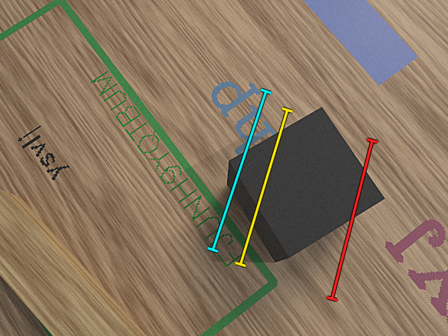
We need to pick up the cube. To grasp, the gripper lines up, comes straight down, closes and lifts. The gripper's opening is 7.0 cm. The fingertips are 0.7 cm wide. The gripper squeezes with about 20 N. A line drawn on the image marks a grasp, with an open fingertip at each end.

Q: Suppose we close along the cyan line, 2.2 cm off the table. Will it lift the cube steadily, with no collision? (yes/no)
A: no
